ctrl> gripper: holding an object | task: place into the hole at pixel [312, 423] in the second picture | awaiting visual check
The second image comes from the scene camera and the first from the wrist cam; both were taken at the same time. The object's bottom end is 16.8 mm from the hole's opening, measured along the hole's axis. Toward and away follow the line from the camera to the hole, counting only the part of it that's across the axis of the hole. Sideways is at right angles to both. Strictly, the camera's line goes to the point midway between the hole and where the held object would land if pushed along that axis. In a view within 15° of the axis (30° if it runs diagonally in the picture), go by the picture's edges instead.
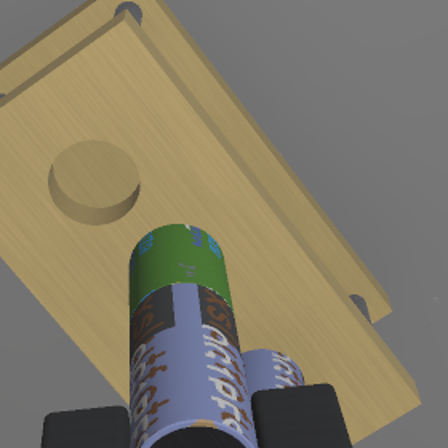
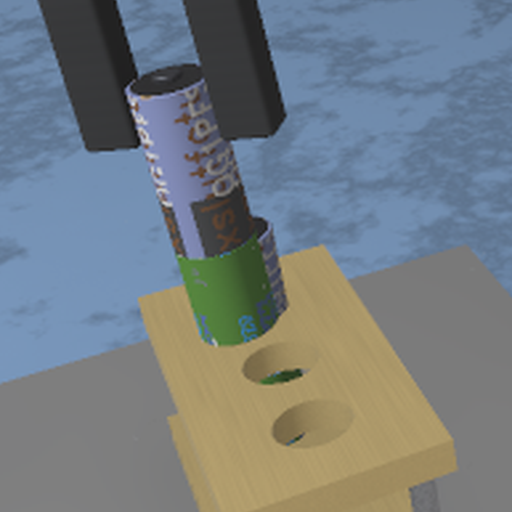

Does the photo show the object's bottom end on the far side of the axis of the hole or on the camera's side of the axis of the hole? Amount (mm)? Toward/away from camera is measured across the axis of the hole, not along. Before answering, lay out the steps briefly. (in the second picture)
The second picture: tip at [240, 325], hole at [312, 423]
The first picture: tip at [176, 266], hole at [94, 183]
Let g be the gap along the axis, d the offset away from the second picture's camera, and s the offset to the right in the second picture
s ≈ -9.0 mm
In the second picture it looks 20.4 mm out along the axis: 0.82 g + 0.57 d + 0.01 s = 20.4
In the first picture it looks 14.6 mm across the axis (right is positive): 0.65 d - 0.76 s = 14.6
Solving: g = 16.7 mm, d = 11.9 mm
Answer: far side, 11.9 mm

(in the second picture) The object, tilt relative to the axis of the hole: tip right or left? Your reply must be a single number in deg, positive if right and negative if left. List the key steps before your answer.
Tip at [240, 325]
50 mm back along its center line: [168, 79]
If it were straight, that would be at [186, 77]
The difference has a component of 17.6 px left
At about 6.19 px/mm, that's 17.6 / 6.19 = 2.8 mm
Its tail end leans asin(2.8 / 50) = 3° that way, so its tip points right
Answer: 3

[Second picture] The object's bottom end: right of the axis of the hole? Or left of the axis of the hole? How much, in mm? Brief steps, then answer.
Tip at [240, 325], hole at [312, 423]
Gap along the axis ≈ 16.8 mm
Pushed straight in, it lands at [256, 400]
Its miss has a component of 50.6 px left
Scale that way ≈ 5.6 px/mm
Offset = 50.6 / 5.6 = 9.0 mm
Answer: left, 9.0 mm
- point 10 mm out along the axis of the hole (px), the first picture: [88, 209]
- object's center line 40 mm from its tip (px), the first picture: [191, 424]
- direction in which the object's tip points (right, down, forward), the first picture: [-0.05, -0.30, 0.95]
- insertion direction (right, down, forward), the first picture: [0.01, -0.31, 0.95]
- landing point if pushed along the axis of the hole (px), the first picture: [178, 218]

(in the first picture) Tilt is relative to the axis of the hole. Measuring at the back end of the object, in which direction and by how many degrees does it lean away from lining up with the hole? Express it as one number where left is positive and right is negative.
-3°
